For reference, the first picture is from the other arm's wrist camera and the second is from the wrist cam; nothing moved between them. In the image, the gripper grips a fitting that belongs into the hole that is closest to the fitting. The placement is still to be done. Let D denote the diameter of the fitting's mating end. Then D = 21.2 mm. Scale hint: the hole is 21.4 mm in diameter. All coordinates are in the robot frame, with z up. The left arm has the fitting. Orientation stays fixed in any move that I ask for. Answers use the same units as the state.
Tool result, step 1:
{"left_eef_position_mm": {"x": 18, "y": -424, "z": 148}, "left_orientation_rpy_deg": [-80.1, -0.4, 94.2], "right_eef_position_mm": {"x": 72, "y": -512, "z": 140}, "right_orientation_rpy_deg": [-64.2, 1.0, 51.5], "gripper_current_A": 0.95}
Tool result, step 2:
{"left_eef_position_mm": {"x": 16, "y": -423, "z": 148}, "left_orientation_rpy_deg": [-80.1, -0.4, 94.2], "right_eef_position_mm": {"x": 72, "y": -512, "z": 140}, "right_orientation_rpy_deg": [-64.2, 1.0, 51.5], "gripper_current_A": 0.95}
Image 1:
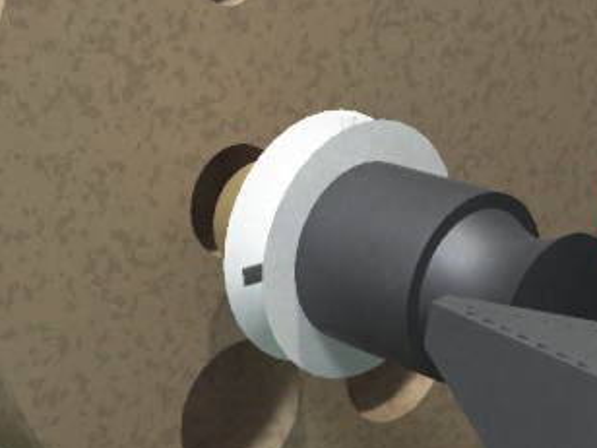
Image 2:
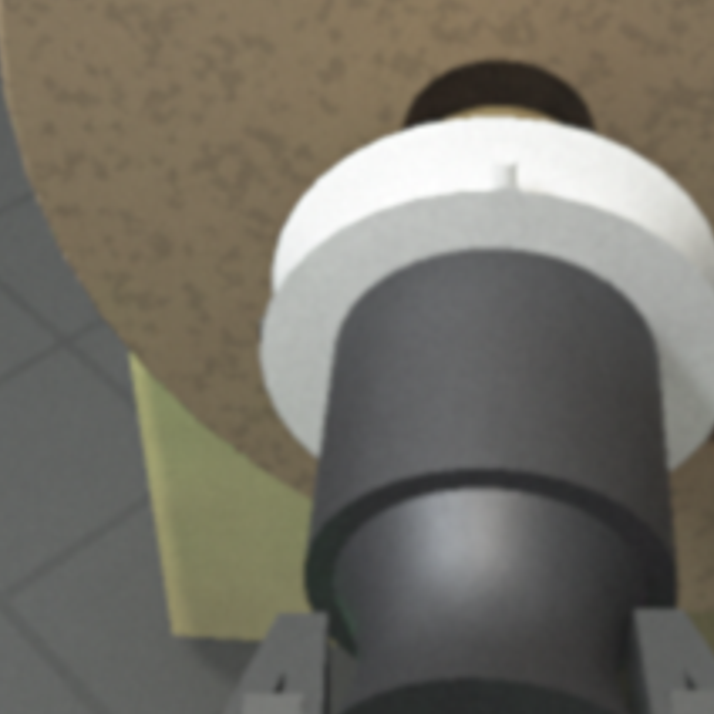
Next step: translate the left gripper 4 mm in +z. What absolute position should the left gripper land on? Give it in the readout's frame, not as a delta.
{"x": 16, "y": -423, "z": 152}
